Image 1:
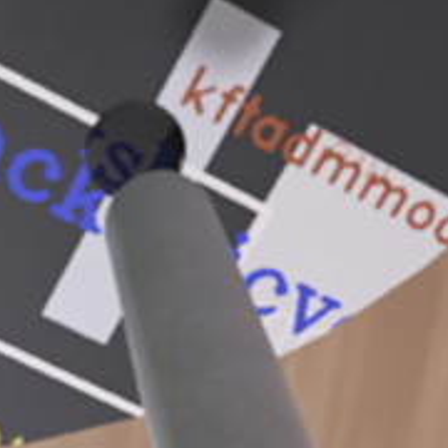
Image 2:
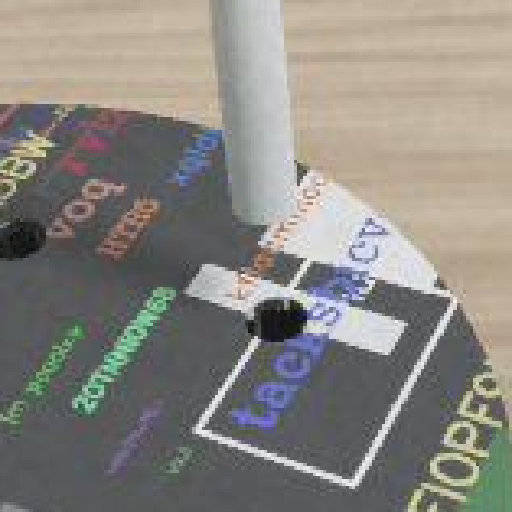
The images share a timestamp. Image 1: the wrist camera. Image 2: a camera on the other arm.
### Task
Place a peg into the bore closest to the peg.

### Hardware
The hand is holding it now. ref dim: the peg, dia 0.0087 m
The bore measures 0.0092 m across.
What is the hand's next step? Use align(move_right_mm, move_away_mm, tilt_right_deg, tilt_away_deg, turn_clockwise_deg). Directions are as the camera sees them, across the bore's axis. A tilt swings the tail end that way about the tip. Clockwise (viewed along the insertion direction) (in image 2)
align(0.0, 0.0, 0, 0, 0)
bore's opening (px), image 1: (135, 152)
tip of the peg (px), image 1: (159, 226)
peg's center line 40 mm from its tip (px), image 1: (228, 439)
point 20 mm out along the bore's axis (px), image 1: (157, 220)
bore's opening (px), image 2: (276, 318)
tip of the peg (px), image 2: (264, 203)
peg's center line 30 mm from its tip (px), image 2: (245, 19)
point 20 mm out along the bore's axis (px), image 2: (265, 212)
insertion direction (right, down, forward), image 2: [0.12, 0.80, 0.59]
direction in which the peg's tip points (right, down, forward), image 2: [0.12, 0.80, 0.59]
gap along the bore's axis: 21.6 mm
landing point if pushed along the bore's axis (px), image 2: (276, 318)
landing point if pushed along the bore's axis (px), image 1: (135, 152)
